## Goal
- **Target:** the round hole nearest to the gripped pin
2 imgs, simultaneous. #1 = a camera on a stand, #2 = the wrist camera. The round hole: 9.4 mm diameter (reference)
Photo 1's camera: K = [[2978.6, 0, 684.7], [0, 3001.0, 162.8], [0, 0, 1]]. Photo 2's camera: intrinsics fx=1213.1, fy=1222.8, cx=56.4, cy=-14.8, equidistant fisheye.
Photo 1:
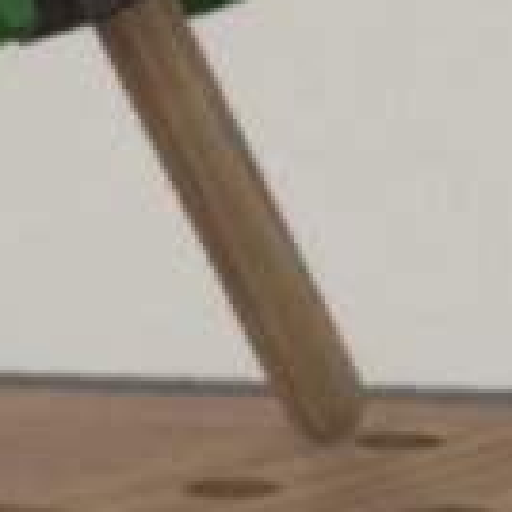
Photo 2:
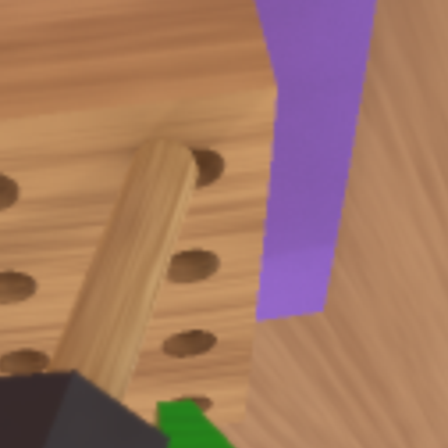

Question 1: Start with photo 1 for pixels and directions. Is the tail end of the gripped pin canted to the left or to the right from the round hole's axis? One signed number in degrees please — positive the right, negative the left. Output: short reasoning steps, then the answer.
Tip at (341, 434)
30 mm back along its center line: (215, 176)
If it were straight, that would be at (341, 143)
The difference has a component of 125.5 px to the left
At about 9.94 px/mm, that's 125.5 / 9.94 = 12.6 mm
Its tail end leans asin(12.6 / 30) = 25° that way, so its tip points to the right
So: -25
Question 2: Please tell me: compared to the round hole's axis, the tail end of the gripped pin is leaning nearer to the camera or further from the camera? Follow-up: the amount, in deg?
Nearer, 7 deg
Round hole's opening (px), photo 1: (398, 441)
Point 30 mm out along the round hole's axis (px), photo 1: (398, 149)
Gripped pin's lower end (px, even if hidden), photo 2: (170, 153)
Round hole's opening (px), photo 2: (190, 169)
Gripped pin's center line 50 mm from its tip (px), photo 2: (63, 441)
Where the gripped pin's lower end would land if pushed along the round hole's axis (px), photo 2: (169, 149)
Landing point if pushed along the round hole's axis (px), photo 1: (341, 440)
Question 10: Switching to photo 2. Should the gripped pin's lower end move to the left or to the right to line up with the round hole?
Right
